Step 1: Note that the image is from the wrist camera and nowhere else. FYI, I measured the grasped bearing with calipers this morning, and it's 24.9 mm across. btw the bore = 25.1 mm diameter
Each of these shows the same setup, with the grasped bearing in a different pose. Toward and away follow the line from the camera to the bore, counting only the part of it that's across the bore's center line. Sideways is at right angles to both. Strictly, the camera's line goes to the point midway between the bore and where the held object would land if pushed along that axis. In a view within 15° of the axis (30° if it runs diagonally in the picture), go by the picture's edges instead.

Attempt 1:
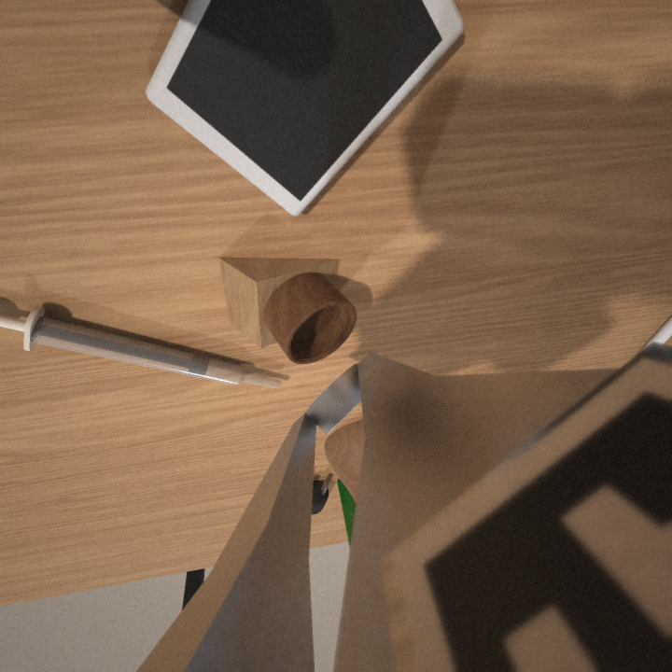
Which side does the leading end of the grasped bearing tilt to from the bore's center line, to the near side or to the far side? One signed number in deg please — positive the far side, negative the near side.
-19.6
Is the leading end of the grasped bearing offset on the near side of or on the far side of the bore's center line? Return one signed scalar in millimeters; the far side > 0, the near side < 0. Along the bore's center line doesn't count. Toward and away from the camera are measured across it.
+7.6
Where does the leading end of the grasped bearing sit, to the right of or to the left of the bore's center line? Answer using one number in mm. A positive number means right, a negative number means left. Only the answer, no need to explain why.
-9.0
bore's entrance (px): (323, 334)

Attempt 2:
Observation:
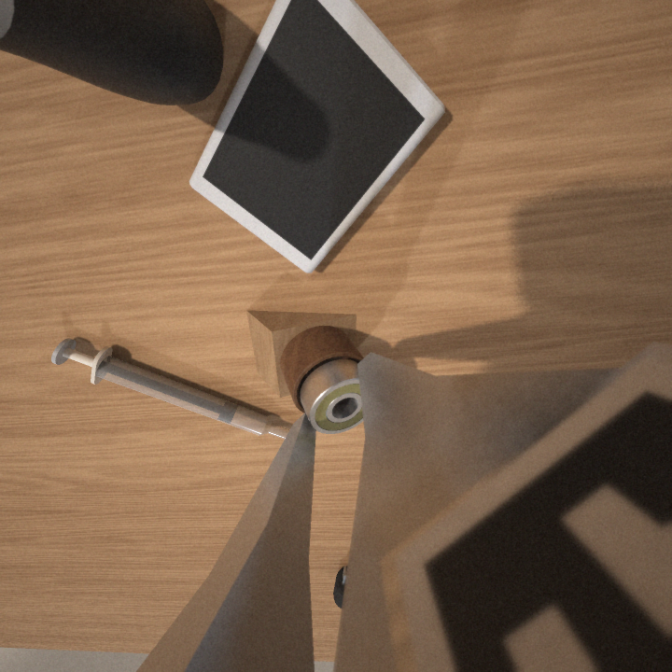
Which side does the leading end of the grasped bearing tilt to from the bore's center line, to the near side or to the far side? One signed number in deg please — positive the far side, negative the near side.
-0.3
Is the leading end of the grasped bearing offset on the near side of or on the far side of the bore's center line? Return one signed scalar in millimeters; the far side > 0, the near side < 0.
0.0
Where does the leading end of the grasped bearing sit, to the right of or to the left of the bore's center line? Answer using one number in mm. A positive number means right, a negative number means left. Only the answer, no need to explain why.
0.0
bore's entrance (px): (333, 386)

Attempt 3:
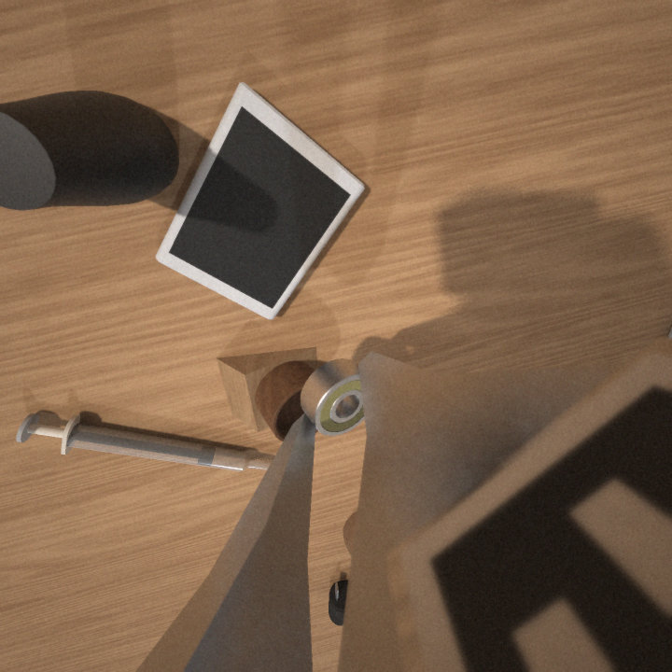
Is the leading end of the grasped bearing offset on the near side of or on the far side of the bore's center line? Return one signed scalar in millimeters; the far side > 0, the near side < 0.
-14.9
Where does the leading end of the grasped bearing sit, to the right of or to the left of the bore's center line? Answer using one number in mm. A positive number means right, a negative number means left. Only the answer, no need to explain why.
+13.3
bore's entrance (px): (306, 413)

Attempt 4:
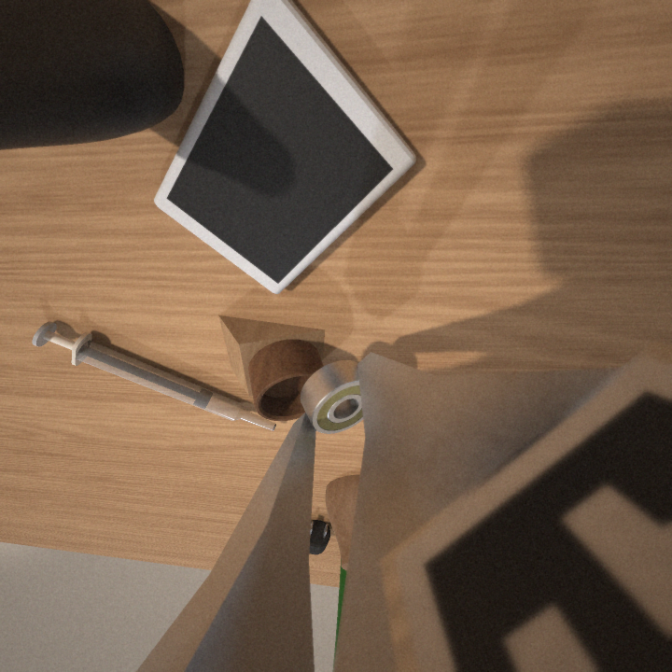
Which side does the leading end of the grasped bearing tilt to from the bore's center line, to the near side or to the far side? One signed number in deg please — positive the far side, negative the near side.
+4.6
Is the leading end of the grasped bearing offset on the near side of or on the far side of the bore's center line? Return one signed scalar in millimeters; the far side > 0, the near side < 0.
-8.0
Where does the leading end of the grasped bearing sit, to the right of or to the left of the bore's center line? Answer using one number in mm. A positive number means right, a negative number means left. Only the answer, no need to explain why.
+14.8
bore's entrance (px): (294, 399)

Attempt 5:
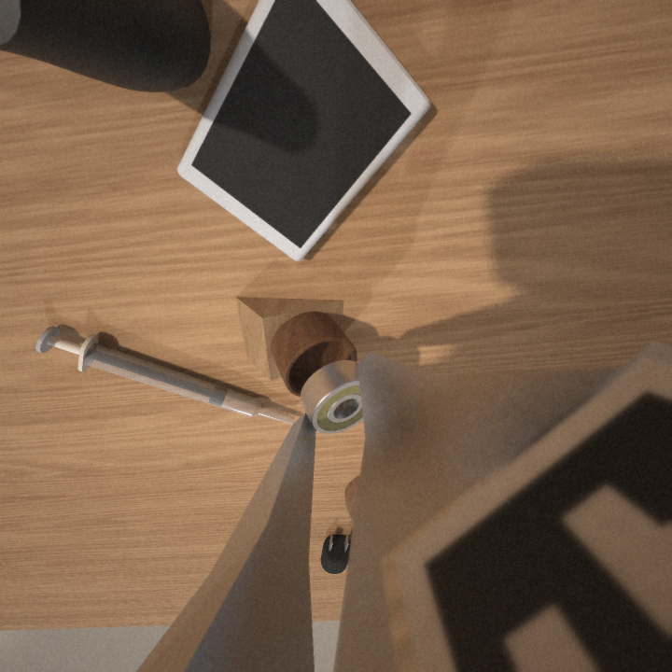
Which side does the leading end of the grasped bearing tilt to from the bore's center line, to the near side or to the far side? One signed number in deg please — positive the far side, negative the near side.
0.0
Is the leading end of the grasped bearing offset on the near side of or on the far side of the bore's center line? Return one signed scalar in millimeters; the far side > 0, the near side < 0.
+0.1
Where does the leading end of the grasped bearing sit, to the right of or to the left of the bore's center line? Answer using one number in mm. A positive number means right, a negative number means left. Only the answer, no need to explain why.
0.0
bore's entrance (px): (322, 369)

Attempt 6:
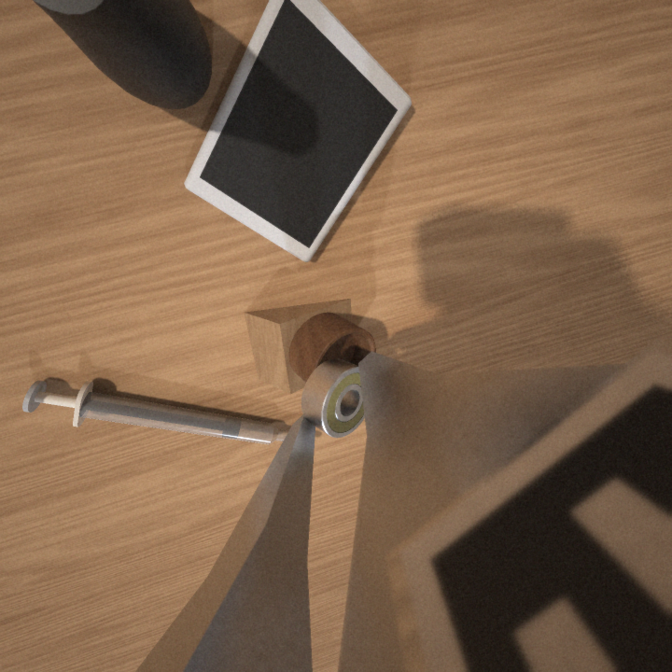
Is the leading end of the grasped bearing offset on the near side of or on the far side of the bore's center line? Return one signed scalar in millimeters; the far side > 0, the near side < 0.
-2.9
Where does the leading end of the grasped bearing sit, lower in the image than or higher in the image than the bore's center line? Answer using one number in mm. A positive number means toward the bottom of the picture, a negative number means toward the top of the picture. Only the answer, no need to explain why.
+11.6
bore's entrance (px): (347, 365)

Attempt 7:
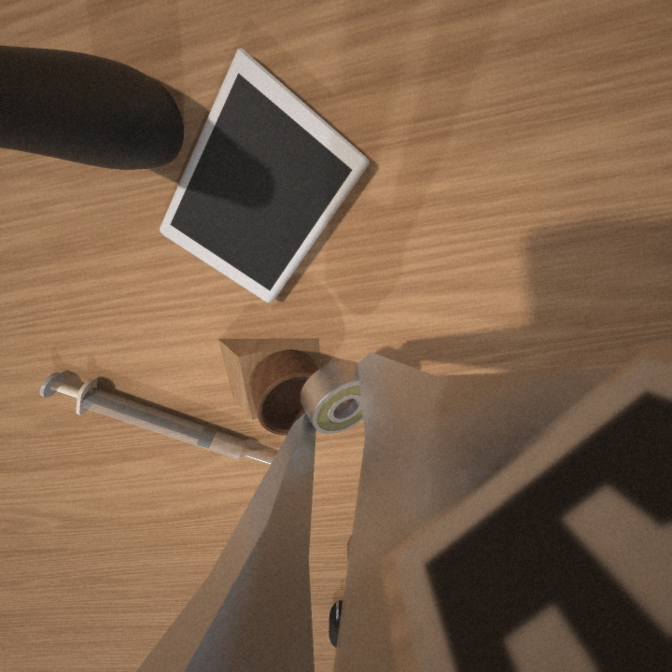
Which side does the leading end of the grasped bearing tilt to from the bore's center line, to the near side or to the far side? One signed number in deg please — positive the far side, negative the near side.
-10.1
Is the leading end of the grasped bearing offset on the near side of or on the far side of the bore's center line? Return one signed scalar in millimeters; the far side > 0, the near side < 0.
-7.0
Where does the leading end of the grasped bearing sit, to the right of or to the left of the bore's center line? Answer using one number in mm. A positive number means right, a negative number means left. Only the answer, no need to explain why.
+15.0
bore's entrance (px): (296, 405)
